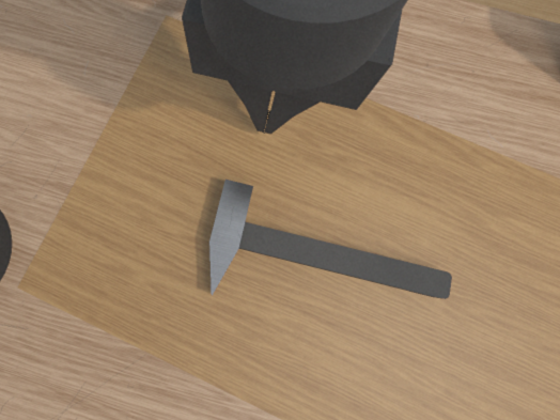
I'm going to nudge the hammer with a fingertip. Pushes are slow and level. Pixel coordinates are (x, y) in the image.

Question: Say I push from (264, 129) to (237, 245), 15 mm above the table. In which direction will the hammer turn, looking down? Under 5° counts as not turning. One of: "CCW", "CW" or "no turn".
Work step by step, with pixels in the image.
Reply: In the image, it goes mostly down.
The center of mass is at (240, 231).
The push's line passes through the center of mass.
Pushing down, through the center of mass, slides it with almost no turn.
Answer: no turn
